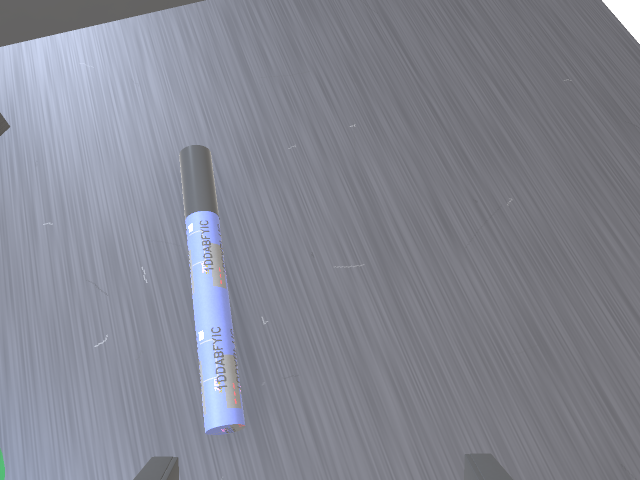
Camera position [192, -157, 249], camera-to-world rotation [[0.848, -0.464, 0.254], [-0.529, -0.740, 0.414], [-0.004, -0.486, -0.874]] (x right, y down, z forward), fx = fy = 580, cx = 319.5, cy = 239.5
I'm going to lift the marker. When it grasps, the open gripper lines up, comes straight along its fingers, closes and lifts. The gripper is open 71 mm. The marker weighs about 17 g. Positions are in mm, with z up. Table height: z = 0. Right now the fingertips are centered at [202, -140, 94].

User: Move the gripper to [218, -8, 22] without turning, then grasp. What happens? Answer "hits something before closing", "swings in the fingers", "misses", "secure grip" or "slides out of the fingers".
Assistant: misses
